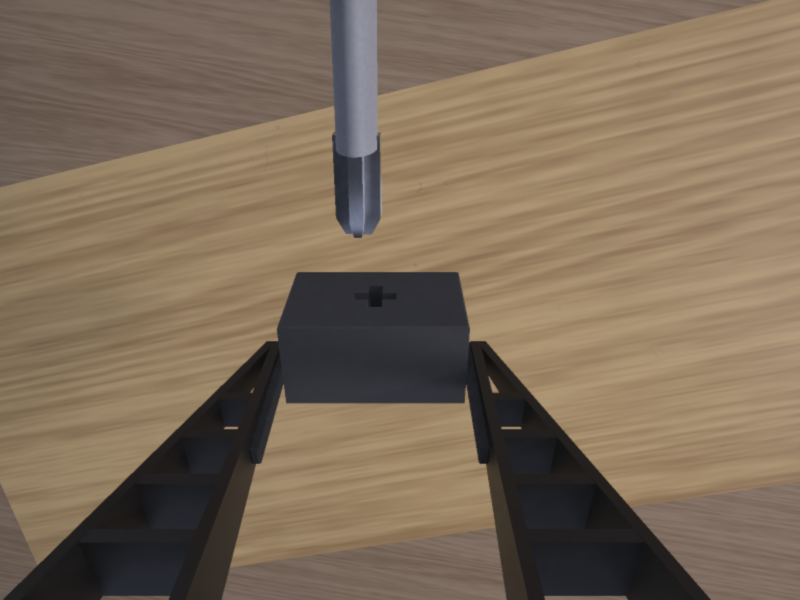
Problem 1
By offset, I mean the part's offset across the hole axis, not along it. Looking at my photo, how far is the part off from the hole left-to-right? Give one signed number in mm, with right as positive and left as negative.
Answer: -3.5 mm
